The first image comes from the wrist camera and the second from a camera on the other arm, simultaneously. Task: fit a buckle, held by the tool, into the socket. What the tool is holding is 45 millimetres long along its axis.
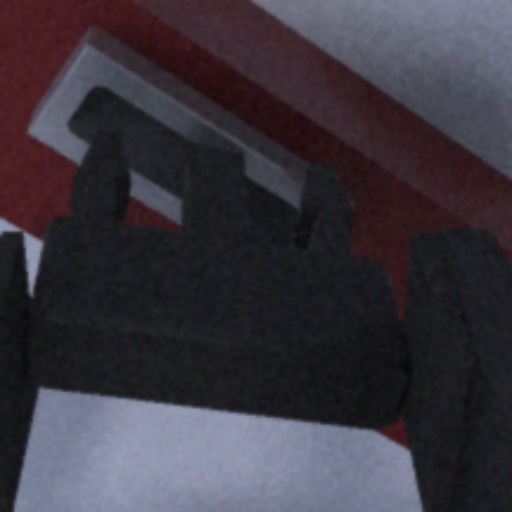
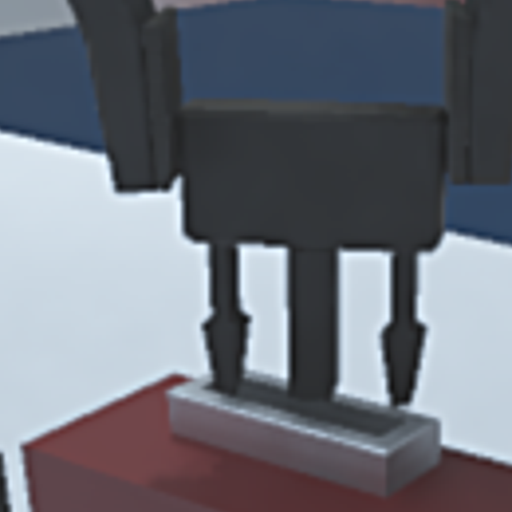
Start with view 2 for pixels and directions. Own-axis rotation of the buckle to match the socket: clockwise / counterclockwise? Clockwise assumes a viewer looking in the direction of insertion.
Clockwise
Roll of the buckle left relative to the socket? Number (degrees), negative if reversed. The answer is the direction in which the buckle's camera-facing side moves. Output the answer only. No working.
-25
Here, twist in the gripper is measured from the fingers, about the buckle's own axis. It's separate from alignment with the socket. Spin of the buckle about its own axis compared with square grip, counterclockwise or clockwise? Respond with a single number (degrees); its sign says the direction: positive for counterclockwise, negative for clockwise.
-10
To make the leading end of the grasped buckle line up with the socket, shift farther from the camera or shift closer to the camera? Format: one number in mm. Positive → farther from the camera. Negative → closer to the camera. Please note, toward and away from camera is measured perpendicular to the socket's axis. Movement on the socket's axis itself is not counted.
-1.4
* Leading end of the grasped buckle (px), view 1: (212, 171)
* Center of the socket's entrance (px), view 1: (195, 176)
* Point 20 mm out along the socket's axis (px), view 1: (193, 253)
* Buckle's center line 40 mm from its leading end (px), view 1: (218, 350)
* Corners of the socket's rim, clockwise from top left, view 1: (95, 81), (320, 222), (285, 263), (63, 128)
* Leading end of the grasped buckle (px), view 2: (314, 392)
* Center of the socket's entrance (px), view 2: (300, 403)
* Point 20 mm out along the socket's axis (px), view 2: (296, 282)
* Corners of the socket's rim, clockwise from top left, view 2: (197, 388), (228, 372), (409, 420), (380, 438)
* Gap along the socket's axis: 1.3 mm
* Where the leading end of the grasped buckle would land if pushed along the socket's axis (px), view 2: (315, 399)
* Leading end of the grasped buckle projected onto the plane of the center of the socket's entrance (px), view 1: (212, 166)
